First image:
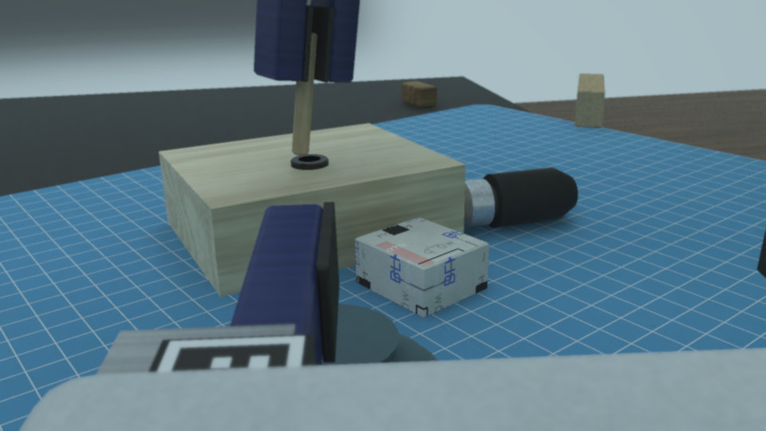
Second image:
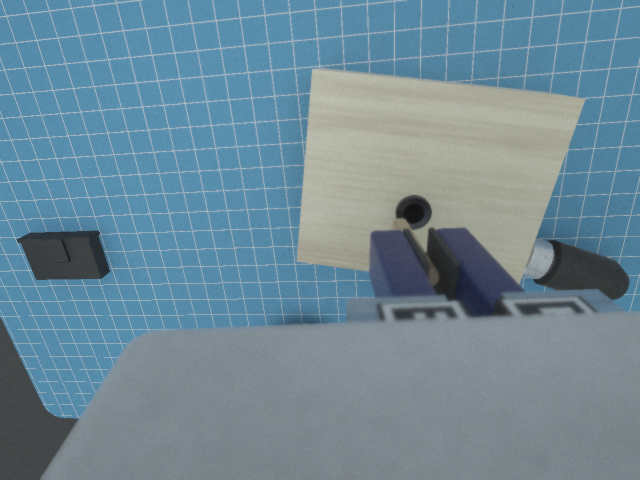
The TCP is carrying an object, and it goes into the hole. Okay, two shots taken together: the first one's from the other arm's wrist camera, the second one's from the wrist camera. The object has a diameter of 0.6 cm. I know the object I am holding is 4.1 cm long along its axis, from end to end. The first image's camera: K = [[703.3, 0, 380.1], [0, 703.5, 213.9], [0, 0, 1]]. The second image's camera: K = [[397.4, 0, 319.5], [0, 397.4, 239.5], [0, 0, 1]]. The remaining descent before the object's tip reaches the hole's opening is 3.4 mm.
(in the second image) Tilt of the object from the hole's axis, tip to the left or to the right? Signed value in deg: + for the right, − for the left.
-7.3
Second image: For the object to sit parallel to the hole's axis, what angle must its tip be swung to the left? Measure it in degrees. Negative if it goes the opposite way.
-7.3
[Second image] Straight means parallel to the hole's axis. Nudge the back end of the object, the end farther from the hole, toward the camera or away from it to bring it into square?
Toward the camera
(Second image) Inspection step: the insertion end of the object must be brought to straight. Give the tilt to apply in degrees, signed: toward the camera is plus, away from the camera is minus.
-2.4°
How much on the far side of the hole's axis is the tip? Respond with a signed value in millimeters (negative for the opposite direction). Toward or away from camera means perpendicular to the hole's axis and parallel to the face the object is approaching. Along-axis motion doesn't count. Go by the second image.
1.6
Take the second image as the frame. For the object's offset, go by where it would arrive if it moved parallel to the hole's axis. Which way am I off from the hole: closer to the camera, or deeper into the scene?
Deeper into the scene.
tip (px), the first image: (300, 154)
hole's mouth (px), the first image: (309, 158)
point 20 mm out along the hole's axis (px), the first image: (306, 103)
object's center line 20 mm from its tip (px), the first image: (304, 96)
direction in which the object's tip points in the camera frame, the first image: [-0.10, 0.96, 0.28]
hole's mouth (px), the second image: (413, 213)
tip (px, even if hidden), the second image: (399, 224)
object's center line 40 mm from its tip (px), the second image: (428, 277)
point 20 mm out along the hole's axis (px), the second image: (419, 234)
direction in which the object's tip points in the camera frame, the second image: [-0.03, -0.41, 0.91]
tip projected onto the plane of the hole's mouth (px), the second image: (398, 221)
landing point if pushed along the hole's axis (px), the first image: (300, 163)
